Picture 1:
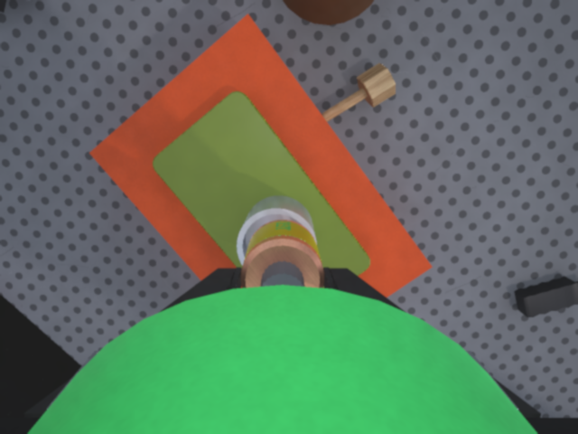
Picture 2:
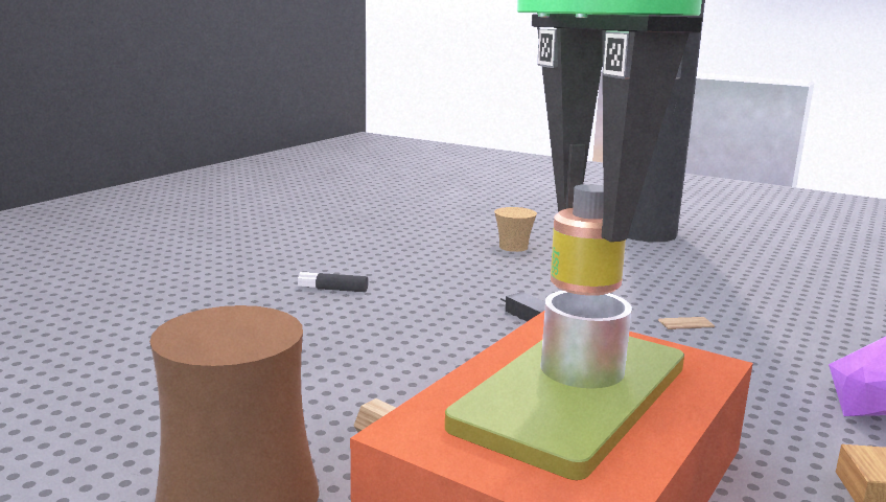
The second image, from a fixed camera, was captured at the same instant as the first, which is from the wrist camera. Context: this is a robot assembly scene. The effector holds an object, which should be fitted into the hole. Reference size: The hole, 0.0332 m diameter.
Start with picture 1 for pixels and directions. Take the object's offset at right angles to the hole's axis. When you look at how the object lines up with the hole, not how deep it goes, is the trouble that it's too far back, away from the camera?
No
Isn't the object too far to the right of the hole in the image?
Yes
